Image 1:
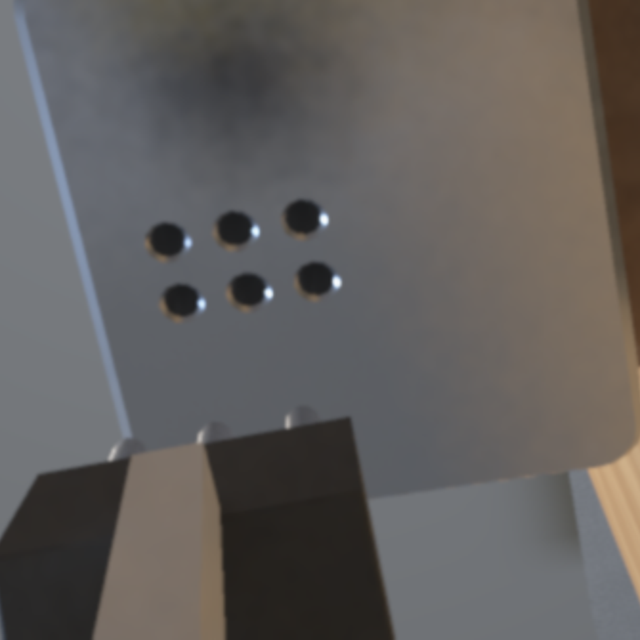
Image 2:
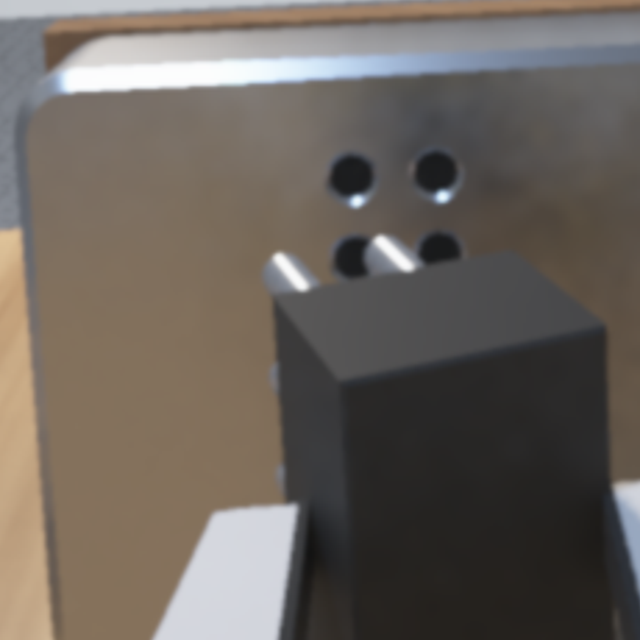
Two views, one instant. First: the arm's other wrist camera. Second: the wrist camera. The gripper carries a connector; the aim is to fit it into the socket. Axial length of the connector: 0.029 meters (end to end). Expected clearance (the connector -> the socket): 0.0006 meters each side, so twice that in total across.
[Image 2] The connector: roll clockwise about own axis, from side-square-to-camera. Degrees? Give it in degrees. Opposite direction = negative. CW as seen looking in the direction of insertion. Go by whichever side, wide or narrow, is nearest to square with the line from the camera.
+32

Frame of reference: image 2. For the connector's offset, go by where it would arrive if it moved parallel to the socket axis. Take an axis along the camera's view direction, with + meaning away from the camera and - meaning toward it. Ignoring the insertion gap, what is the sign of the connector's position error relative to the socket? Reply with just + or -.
-

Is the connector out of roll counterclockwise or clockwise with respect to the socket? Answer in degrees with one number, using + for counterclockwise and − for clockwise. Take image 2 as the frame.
+1
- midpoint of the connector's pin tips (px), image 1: [225, 485]
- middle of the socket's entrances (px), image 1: [242, 262]
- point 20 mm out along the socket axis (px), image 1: [237, 369]
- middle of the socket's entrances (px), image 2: [397, 258]
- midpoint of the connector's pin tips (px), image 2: [340, 364]
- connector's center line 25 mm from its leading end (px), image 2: [460, 516]
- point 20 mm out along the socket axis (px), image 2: [395, 333]
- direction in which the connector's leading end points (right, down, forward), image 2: [-0.38, -0.14, 0.91]
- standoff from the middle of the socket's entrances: 30.7 mm
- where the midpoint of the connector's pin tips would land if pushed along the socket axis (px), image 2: [354, 243]
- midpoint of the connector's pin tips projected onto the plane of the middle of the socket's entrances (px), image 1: [234, 294]

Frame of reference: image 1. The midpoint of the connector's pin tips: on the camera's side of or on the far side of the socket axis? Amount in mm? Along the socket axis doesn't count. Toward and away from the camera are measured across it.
far side, 4.3 mm

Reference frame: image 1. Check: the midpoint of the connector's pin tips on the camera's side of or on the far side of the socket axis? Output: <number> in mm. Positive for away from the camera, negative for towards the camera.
+4.3
